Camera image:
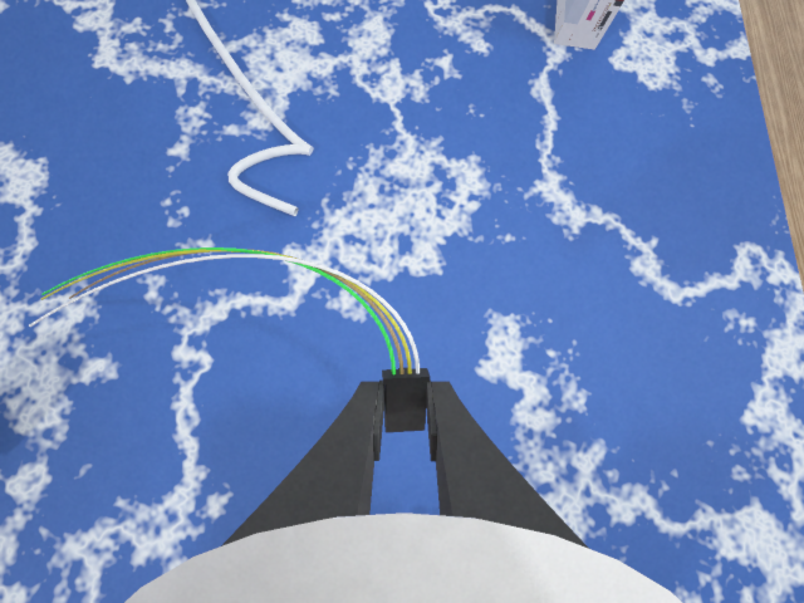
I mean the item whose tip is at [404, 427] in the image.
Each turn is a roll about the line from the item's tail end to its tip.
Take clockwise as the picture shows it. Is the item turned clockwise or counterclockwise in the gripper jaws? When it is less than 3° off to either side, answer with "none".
counterclockwise
